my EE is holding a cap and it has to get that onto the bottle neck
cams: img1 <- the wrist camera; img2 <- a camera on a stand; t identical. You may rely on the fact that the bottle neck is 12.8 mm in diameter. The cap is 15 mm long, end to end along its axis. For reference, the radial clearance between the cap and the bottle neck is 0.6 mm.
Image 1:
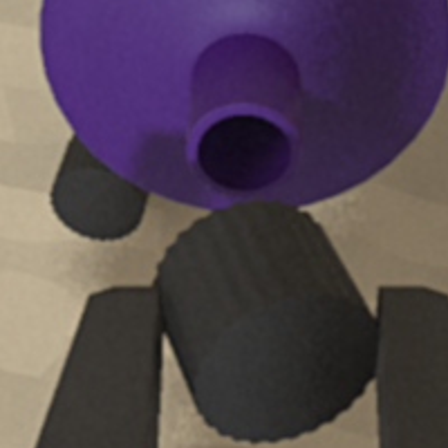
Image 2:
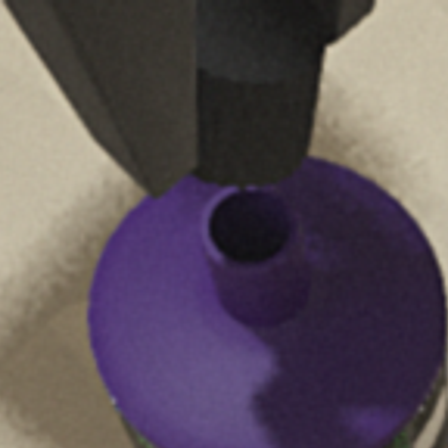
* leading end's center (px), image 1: (242, 275)
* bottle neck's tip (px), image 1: (244, 153)
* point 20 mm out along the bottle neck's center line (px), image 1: (241, 271)
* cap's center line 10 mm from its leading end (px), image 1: (273, 339)
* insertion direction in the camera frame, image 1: [0.00, -0.68, 0.73]
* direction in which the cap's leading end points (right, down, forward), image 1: [-0.32, -0.64, 0.70]
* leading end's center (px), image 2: (228, 128)
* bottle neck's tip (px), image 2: (249, 226)
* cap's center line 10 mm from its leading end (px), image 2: (236, 55)
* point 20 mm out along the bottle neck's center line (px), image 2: (227, 129)
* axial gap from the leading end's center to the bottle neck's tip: 20.4 mm
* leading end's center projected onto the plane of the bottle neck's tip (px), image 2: (251, 227)
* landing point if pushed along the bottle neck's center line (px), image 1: (244, 155)
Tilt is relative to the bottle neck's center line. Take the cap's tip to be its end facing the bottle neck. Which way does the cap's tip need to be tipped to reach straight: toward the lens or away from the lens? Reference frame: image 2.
Away from the lens, by 11°.
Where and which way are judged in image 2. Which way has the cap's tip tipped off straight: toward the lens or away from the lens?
Toward the lens, by 11°.
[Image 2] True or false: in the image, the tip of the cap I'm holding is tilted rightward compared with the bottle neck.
False
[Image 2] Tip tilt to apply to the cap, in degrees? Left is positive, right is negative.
-15°
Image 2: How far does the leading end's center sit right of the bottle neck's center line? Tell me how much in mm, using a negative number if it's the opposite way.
0.2
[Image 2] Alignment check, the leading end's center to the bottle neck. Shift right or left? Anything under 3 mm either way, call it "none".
none
